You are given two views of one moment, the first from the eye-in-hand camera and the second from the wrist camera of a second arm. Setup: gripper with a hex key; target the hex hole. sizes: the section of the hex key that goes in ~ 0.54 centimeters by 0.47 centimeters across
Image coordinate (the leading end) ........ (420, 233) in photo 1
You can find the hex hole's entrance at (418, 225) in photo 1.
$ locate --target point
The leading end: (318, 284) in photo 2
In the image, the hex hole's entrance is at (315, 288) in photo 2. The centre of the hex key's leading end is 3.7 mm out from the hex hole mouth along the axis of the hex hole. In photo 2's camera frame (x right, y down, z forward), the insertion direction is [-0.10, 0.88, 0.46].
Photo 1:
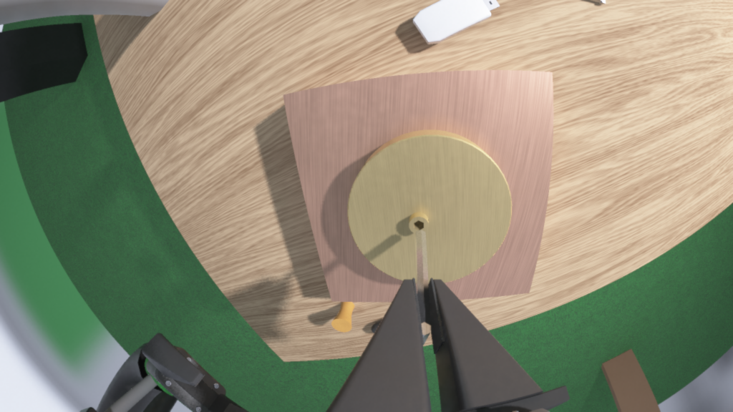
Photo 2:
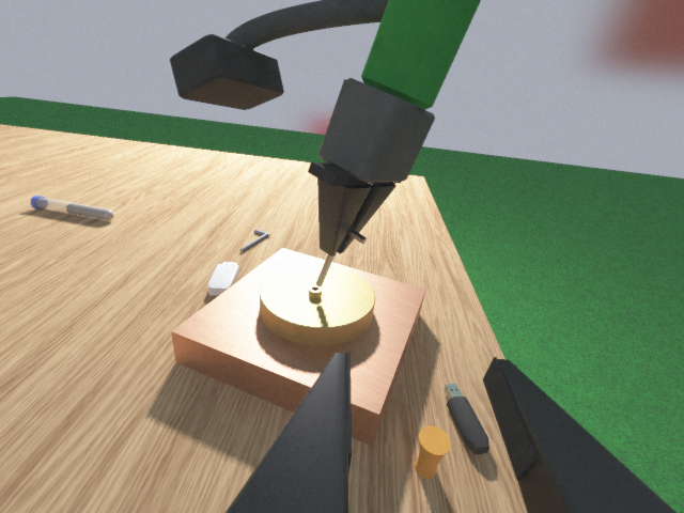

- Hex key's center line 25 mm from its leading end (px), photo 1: (422, 274)
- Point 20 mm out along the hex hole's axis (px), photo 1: (419, 247)
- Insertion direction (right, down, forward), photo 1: [0.16, -0.42, 0.89]
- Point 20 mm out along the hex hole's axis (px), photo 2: (317, 265)
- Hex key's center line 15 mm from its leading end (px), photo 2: (325, 269)
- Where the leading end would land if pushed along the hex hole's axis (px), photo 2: (318, 289)
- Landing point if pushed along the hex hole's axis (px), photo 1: (420, 229)

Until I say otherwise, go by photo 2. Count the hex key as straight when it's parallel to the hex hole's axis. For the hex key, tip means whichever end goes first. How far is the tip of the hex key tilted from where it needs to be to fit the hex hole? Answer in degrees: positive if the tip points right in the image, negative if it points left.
-14.2°

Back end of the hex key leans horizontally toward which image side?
Right

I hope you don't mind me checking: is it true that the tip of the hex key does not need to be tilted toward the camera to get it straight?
No

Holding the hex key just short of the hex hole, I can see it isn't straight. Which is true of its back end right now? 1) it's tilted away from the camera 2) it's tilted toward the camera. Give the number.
2

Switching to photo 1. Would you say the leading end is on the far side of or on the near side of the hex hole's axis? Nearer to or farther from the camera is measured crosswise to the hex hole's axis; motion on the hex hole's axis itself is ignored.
Far side

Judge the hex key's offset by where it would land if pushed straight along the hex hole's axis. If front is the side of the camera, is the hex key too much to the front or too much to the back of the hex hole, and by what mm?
Too much to the back, 2 mm.
